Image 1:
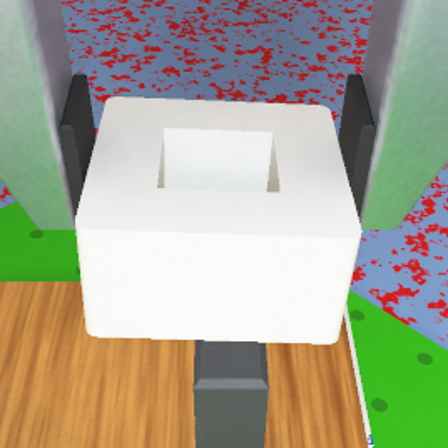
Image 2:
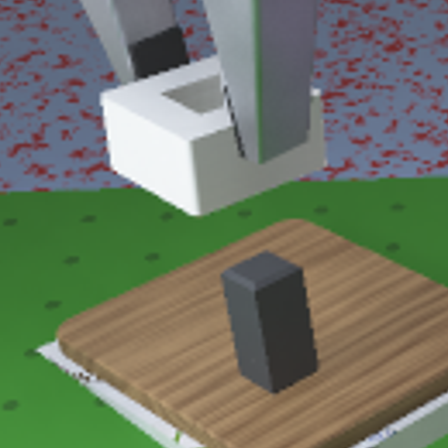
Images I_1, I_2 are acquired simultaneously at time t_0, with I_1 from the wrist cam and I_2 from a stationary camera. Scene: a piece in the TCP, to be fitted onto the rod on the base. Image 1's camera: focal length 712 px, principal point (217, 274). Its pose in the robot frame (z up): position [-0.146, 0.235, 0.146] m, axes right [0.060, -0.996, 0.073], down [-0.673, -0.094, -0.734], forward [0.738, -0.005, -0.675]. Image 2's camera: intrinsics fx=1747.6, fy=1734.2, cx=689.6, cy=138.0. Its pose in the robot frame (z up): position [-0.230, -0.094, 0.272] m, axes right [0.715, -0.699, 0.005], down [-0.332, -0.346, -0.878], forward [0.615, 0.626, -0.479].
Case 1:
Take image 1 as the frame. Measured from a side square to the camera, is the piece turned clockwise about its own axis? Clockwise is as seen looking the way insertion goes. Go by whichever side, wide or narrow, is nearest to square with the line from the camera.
No
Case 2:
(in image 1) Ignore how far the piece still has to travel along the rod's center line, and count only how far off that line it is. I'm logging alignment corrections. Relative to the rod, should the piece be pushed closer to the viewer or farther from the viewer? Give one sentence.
It should be pushed farther from the viewer.
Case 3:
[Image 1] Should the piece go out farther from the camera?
Yes
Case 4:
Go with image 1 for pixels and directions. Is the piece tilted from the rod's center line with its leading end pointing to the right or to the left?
Left
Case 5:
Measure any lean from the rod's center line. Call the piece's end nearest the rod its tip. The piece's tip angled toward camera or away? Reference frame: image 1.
toward
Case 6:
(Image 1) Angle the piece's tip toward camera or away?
away
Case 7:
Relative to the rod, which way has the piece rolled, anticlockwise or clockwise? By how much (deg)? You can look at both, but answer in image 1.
0.0°
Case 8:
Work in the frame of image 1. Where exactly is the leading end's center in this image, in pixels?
(213, 261)
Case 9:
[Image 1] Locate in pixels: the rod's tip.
(230, 355)
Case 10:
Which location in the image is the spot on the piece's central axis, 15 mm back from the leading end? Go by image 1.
(217, 182)
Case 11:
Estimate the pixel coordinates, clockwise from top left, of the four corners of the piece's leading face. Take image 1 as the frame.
(112, 194), (313, 202), (339, 345), (84, 337)
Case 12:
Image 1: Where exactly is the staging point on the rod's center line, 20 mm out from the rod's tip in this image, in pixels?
(232, 278)
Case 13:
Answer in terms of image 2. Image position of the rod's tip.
(260, 266)
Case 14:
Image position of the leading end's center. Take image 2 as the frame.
(219, 167)
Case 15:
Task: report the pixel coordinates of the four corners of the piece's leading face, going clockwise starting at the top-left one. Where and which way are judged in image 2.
(108, 168), (239, 121), (330, 166), (197, 219)
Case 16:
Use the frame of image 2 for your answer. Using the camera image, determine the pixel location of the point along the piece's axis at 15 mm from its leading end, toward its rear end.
(213, 109)
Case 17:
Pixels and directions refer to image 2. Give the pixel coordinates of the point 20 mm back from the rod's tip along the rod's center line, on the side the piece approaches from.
(247, 193)
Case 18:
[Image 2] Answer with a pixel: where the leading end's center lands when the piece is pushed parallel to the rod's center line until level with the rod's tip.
(238, 268)
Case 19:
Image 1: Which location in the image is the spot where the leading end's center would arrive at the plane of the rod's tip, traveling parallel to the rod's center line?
(213, 371)
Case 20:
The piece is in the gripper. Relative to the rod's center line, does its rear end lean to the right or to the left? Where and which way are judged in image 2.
Right
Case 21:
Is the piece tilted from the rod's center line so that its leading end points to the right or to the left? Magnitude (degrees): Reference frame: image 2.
Left, 3.4°
